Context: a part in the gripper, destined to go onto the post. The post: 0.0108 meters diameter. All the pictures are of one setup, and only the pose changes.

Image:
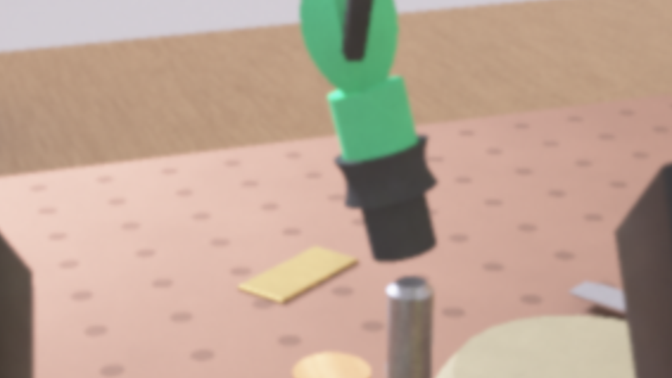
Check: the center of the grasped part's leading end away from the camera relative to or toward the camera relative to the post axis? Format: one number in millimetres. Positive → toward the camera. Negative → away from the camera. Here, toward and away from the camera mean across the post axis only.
-6.6

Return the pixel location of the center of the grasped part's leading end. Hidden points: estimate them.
[405, 251]

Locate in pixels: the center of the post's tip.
[411, 281]

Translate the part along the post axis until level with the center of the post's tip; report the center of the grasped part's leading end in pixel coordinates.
[404, 269]

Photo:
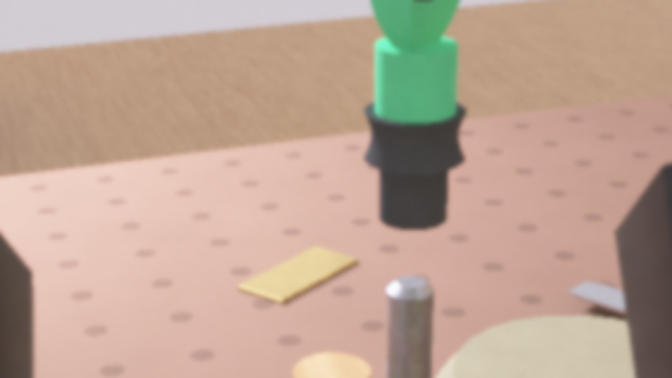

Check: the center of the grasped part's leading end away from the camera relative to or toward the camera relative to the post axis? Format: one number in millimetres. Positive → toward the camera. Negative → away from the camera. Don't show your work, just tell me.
0.0

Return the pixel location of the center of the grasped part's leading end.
[412, 218]

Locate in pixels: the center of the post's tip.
[411, 281]

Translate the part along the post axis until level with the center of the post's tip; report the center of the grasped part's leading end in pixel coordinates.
[411, 281]

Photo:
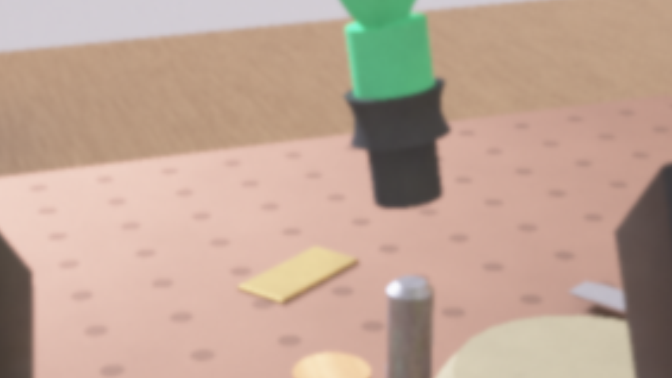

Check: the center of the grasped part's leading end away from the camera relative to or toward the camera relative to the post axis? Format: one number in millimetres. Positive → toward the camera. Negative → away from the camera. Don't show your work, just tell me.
-1.0

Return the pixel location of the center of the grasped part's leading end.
[408, 198]

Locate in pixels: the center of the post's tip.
[411, 281]

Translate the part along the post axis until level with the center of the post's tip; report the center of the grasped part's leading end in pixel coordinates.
[406, 279]
